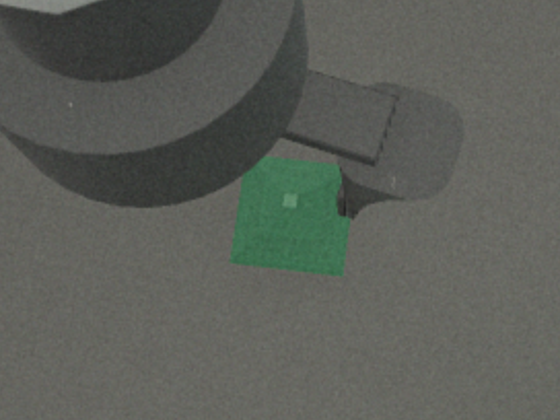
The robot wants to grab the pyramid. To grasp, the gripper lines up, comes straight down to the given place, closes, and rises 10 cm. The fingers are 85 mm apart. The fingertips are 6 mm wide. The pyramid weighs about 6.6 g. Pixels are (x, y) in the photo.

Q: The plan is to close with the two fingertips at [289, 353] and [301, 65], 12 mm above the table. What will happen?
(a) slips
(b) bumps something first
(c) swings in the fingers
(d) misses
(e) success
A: a
